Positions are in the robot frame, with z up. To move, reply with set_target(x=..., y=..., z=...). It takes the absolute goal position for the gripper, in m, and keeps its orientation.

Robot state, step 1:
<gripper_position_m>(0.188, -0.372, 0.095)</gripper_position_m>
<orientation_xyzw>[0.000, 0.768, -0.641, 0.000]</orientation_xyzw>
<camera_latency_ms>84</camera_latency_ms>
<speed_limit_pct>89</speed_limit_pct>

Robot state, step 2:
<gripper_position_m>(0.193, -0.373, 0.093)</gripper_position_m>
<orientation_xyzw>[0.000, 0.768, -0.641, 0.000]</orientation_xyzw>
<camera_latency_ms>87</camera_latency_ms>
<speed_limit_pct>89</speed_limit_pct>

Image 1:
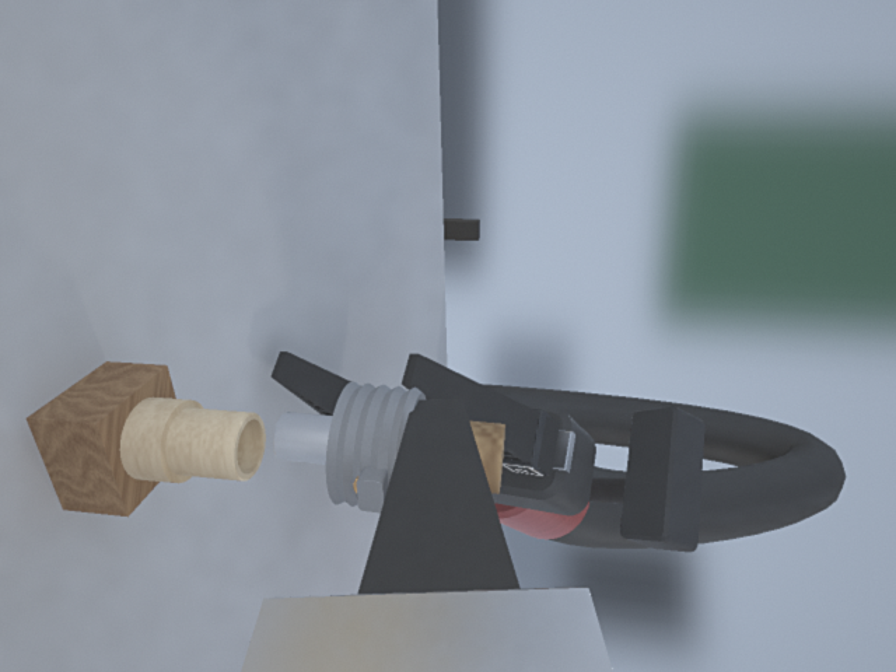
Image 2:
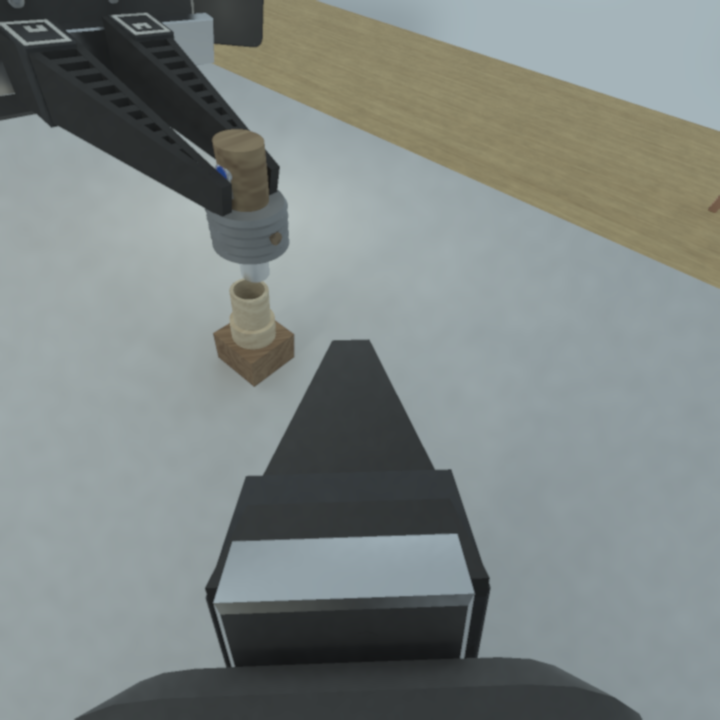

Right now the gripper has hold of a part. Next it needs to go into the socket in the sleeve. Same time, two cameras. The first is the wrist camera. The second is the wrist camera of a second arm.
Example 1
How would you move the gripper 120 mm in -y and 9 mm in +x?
set_target(x=0.202, y=-0.493, z=0.093)
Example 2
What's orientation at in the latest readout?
[0.000, 0.768, -0.641, 0.000]
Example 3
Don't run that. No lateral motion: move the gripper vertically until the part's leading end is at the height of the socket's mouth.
set_target(x=0.193, y=-0.373, z=0.085)
